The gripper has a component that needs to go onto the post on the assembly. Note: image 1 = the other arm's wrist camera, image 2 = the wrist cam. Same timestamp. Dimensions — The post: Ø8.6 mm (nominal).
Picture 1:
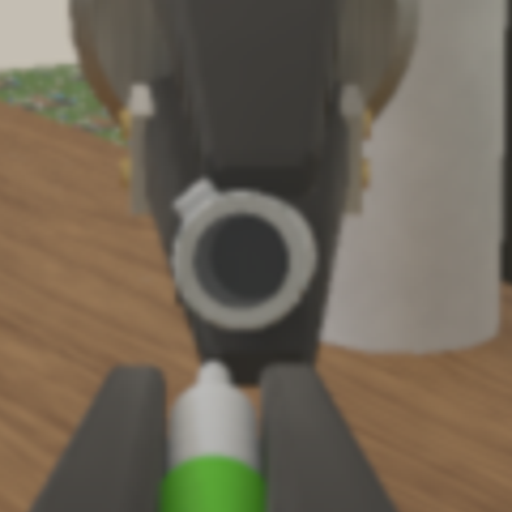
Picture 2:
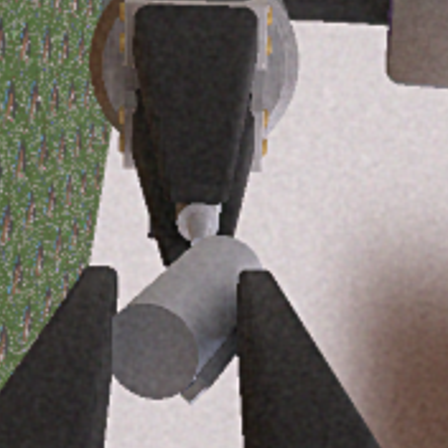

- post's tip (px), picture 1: (213, 376)
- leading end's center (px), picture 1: (241, 260)
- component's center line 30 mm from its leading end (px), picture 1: (253, 255)
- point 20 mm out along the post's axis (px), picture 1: (213, 299)
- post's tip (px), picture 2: (198, 244)
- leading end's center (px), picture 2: (223, 276)
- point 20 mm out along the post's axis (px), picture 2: (199, 289)
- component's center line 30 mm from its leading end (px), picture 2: (160, 341)
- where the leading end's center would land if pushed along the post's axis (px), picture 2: (220, 229)
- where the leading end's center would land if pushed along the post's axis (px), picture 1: (244, 338)

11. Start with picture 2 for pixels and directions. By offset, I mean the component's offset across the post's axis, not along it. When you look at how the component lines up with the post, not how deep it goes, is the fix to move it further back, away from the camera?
Yes

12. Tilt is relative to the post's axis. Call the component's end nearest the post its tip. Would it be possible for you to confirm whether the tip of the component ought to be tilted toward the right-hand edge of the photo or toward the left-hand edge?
It ought to be tilted toward the left-hand edge.

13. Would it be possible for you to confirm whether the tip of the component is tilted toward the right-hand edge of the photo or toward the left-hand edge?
It is tilted toward the right-hand edge.

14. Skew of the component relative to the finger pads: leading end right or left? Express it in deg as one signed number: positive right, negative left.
19

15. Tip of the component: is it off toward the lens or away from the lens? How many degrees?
Away from the lens, 5°

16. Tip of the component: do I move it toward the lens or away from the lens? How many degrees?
Toward the lens, 5°

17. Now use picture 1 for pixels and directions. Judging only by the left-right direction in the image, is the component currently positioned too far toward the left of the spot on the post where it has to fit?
No
